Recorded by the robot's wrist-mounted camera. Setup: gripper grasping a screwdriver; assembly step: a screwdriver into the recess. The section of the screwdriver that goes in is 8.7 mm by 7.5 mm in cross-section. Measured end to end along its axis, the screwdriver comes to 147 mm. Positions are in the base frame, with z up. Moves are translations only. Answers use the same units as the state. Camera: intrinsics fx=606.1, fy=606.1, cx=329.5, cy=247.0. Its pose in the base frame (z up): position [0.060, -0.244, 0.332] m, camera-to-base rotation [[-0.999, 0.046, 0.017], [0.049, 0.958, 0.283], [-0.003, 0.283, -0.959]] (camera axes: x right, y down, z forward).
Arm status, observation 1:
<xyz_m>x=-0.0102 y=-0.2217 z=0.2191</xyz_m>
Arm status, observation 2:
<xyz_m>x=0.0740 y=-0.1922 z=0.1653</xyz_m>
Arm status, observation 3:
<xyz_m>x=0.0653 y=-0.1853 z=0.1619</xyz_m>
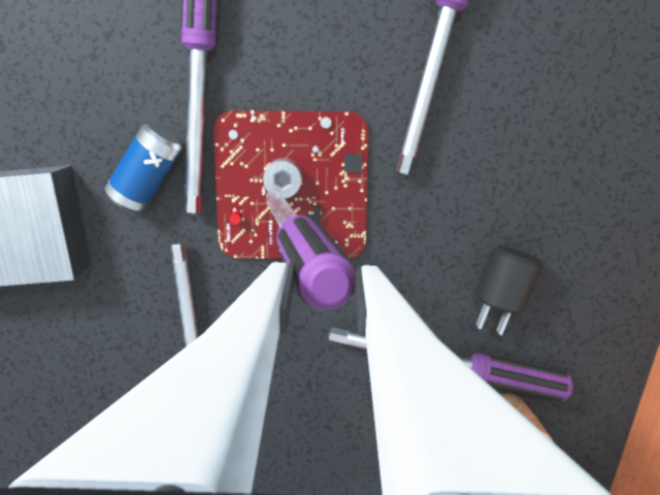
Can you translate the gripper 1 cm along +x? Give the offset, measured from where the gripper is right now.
x=0.0100 y=0.0000 z=0.0000
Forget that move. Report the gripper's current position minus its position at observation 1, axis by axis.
x=0.0755 y=0.0364 z=-0.0572
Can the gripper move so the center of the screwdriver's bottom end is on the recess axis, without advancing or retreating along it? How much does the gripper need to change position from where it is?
x=-0.0039 y=-0.0065 z=0.0000
